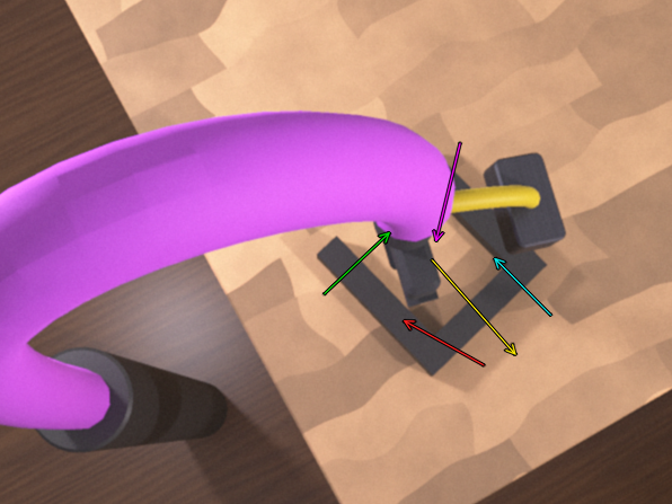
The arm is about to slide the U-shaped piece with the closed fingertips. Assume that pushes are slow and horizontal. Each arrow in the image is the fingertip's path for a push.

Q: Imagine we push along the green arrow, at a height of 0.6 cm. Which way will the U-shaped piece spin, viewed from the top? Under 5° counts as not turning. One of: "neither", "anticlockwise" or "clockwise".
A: clockwise
